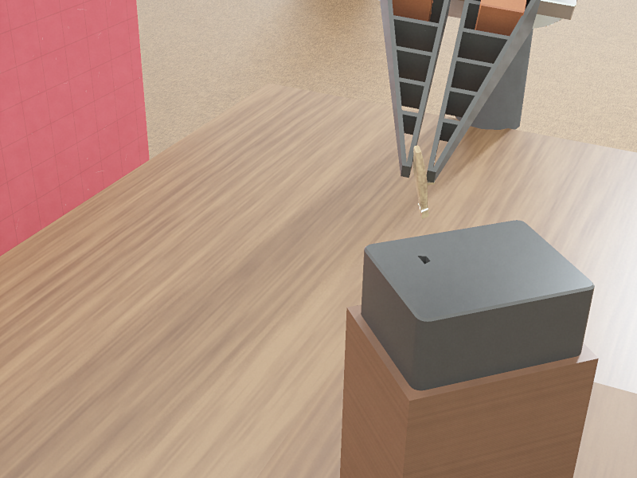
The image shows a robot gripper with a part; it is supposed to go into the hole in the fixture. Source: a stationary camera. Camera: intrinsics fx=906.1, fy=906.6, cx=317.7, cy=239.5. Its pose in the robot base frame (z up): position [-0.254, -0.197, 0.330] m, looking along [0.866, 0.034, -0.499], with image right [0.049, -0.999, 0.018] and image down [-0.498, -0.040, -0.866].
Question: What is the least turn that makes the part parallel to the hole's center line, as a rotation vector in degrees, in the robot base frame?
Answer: [10, 4, 0]
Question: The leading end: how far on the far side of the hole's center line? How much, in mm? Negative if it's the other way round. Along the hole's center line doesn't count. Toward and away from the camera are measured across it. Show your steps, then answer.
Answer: Leading end at [424, 214], hole at [424, 259]
Gap along the axis ≈ 19.9 mm
Pushed straight in, it lands at [420, 260]
Its miss has a component of 1.2 px toward the camera
Scale that way ≈ 1.33 px/mm
Offset = 1.2 / 1.33 = 0.9 mm
Final answer: -0.9
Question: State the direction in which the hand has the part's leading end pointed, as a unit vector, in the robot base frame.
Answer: [0.07, -0.17, -0.98]
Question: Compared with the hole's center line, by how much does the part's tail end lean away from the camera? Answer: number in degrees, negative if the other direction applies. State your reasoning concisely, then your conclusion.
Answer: If it were straight, the part would be seen about 62° from end-on
It's seen about 58° from end-on
Its tail end leans 62 - 58 = 4° toward the camera, so its leading end points away from the camera
Final answer: -4
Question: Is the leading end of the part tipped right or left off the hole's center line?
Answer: right
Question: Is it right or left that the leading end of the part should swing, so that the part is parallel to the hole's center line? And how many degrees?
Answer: left, 9°
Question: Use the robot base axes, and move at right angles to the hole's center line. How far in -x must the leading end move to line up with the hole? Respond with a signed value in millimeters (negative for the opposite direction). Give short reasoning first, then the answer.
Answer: Move right ≈ 1.6 mm, along [-0.10, -1.00, 0.00]
Move away from the camera ≈ 0.9 mm, along [1.00, -0.10, 0.00]
x: 1.6 × -0.1 + 0.9 × 1.0 = 0.7 mm
Final answer: -0.7
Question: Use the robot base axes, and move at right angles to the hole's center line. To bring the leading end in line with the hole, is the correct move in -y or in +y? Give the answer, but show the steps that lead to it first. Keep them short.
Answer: Move right ≈ 1.6 mm, along [-0.10, -1.00, 0.00]
Move away from the camera ≈ 0.9 mm, along [1.00, -0.10, 0.00]
y: 1.6 × -1.0 + 0.9 × -0.1 = -1.7 mm
Final answer: -y
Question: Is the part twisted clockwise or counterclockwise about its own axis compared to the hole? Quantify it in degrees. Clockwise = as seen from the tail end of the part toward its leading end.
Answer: Can't tell exactly from this view: somewhere between 31° clockwise and 1° clockwise. A closer look or another angle would help.
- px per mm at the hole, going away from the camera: 1.3
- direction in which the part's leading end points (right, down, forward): [0.15, 0.82, 0.55]
